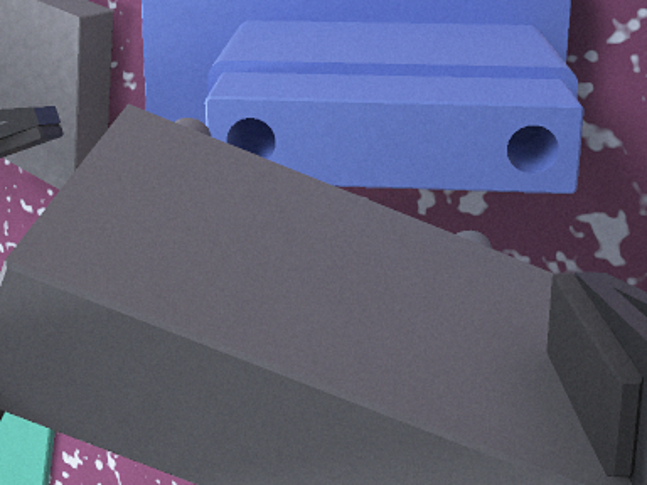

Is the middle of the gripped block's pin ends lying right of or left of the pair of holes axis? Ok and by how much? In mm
Left, 8.3 mm
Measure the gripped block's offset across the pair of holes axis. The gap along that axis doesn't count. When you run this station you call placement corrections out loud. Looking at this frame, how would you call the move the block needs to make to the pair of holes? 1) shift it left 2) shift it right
2
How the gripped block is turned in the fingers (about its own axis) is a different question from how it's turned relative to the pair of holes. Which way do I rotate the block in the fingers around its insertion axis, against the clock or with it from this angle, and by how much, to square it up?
Against the clock, 22.0°
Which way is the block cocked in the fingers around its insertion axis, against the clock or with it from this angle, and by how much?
With the clock, 22.0°
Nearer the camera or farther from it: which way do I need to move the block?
Nearer the camera.
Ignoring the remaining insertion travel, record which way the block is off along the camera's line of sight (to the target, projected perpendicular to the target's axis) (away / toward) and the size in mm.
Away, 3.5 mm
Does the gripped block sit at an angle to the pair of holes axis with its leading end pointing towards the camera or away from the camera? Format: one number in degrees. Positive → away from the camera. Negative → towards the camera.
0.3
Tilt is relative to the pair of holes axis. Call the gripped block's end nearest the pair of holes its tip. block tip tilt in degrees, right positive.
-2.0
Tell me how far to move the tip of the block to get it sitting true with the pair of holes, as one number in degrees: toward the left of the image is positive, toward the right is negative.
-2.0°
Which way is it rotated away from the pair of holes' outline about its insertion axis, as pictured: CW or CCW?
CW
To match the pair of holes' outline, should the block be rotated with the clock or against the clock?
against
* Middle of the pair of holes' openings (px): (390, 145)
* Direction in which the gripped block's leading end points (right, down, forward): [0.05, -0.26, 0.96]
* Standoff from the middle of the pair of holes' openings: 11.9 mm
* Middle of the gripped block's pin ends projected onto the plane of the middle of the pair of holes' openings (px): (333, 164)
